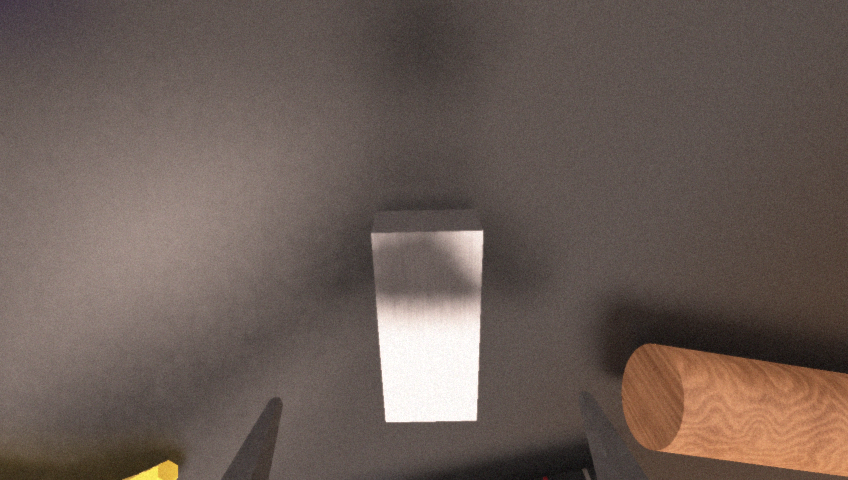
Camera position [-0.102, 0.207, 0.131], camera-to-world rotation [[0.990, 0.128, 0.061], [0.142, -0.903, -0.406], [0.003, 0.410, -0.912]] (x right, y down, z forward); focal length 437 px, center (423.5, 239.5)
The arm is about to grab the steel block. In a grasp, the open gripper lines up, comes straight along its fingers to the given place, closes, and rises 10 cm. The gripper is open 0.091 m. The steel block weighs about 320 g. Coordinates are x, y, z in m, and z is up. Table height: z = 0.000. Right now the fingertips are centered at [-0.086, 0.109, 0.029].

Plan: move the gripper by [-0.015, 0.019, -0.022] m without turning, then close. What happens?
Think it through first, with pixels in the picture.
Open fingertips: [257, 302] and [531, 296]
Their height above the table: 0.007 m
Way in: clear.
The fingers overlap it by 0.011 m from their tips.
Width at the pads: 0.031 m
Once gripped, the pads press on it head-on.
Weight: about 320 g
Center of mass: [428, 320]
The pads can hold that.
Answer: It's held firmly, and lifts cleanly.

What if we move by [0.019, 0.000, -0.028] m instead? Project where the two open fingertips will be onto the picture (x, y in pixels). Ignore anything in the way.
[357, 349] and [605, 344]

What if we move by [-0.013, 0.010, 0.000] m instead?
[237, 369] and [547, 363]

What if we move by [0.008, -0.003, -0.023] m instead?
[323, 361] and [578, 356]

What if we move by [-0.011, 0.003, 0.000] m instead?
[245, 389] and [547, 383]
